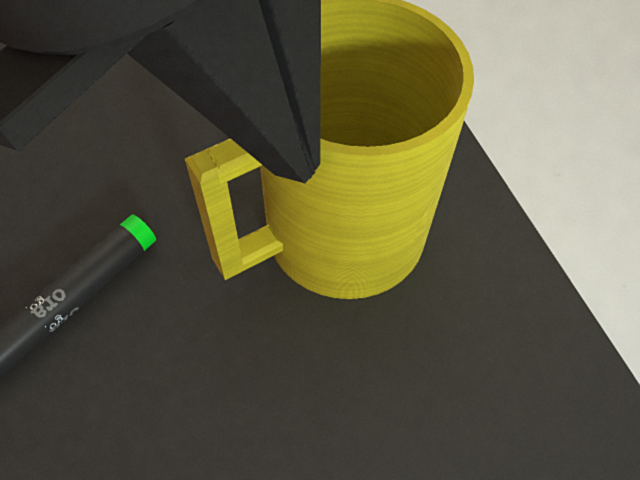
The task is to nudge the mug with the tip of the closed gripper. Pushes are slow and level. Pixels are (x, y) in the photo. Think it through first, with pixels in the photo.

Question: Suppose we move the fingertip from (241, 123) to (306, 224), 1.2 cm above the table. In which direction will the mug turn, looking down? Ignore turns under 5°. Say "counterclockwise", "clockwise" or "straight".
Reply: Center of mass: (339, 176)
Looking along the push, its line passes 1.3 cm right of the center of mass.
Pushing on the right turns it counterclockwise.
Answer: counterclockwise
